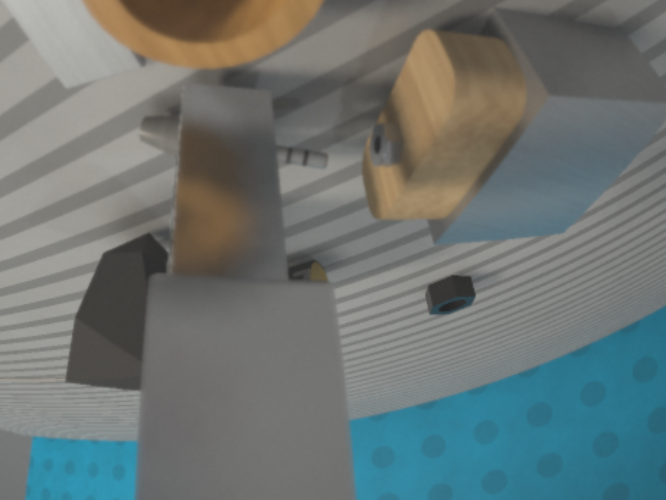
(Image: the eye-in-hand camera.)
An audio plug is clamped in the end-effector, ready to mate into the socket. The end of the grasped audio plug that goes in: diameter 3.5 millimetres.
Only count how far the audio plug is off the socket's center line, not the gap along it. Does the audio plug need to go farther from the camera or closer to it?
Closer to the camera, by 3.2 mm.
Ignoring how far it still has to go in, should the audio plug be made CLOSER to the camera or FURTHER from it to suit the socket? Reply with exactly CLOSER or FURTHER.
CLOSER
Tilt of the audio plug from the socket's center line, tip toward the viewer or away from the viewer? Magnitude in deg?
toward, 14°
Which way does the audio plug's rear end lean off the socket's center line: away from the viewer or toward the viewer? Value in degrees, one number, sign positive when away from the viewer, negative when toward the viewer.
14
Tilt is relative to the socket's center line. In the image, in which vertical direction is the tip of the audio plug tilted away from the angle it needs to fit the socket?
Down
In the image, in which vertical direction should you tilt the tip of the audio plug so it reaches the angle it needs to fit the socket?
Up
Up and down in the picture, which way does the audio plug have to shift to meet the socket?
Up
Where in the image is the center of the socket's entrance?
[377, 144]
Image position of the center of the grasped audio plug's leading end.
[327, 161]
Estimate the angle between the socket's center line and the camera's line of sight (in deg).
67°
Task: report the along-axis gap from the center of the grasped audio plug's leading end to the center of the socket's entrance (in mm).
10.1 mm
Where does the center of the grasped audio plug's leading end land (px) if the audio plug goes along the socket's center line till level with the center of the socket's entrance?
[370, 163]
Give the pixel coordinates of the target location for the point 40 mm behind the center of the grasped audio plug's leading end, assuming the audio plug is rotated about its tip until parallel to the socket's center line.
[135, 147]
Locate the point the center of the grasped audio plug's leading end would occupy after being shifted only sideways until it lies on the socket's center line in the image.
[333, 142]
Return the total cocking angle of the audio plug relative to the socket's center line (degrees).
15°
